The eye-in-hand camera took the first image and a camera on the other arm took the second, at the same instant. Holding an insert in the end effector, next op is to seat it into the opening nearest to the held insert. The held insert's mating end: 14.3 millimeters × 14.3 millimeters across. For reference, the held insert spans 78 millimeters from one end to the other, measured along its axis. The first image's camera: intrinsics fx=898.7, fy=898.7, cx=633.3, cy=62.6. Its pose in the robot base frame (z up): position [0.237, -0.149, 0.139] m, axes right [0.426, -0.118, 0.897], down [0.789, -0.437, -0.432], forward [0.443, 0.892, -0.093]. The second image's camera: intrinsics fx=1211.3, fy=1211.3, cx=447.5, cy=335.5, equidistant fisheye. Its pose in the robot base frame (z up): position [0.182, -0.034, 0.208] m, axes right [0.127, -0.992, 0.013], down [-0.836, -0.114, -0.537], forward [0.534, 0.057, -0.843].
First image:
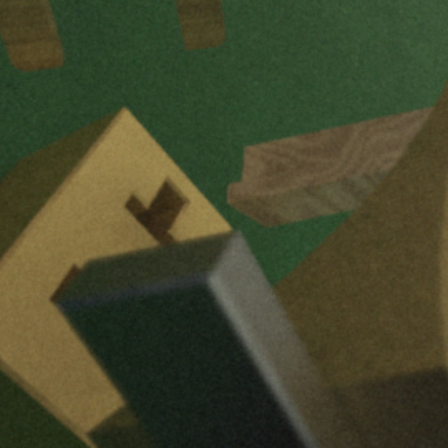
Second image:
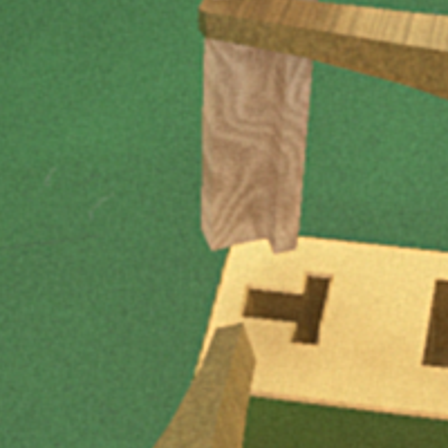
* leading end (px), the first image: (248, 184)
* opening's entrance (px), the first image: (165, 211)
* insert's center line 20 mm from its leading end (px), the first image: (339, 164)
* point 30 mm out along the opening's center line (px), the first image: (295, 147)
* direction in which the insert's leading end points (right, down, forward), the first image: [-0.97, 0.21, 0.09]
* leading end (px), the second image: (245, 233)
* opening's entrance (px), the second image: (284, 304)
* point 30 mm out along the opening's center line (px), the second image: (266, 201)
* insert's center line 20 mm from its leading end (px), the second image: (249, 143)
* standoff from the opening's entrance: 13 mm
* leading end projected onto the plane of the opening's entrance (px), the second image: (254, 276)
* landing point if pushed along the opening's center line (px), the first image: (194, 210)
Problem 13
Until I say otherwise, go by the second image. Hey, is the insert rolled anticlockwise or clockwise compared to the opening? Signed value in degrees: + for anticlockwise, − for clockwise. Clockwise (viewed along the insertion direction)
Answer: 31
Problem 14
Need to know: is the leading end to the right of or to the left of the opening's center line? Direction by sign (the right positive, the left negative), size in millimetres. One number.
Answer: -4
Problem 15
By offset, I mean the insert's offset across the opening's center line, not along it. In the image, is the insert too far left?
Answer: Yes
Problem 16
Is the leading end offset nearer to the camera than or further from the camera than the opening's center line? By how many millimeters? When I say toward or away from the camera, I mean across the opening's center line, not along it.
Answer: 8 mm further
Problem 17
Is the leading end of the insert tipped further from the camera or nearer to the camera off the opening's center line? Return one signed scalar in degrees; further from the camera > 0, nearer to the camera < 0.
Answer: -9
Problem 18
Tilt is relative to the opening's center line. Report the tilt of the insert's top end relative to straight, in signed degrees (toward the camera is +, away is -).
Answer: -9°
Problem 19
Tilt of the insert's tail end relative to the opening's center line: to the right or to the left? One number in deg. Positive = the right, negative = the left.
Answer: 10
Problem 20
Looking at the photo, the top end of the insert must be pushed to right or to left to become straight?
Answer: left
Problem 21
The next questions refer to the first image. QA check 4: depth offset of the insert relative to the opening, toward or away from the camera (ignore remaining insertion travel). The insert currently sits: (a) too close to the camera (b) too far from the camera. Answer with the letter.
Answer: b
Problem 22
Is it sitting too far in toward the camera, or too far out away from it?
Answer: Too far out away from it
